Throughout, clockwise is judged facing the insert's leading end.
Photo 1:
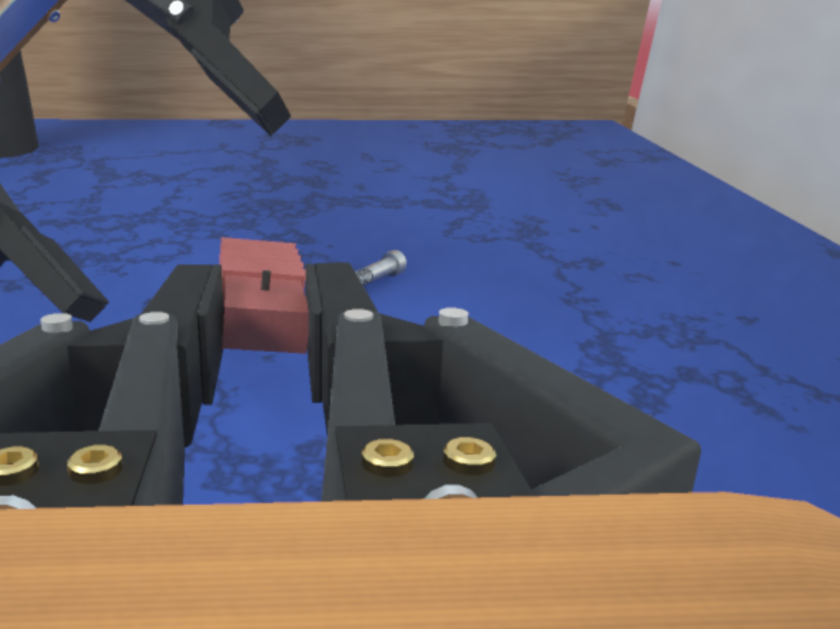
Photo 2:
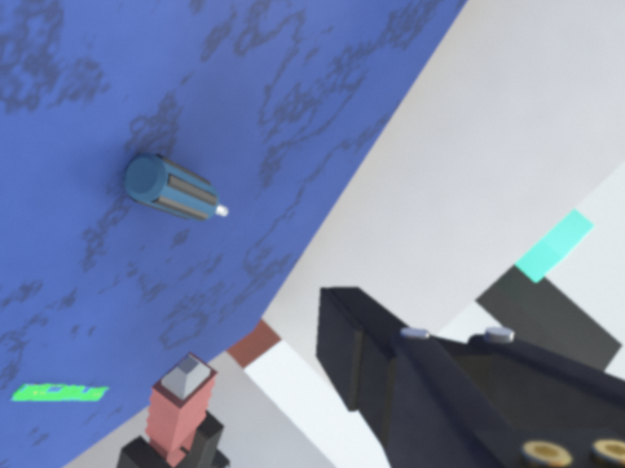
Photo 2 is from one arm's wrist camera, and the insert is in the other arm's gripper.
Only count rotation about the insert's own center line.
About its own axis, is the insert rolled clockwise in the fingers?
no
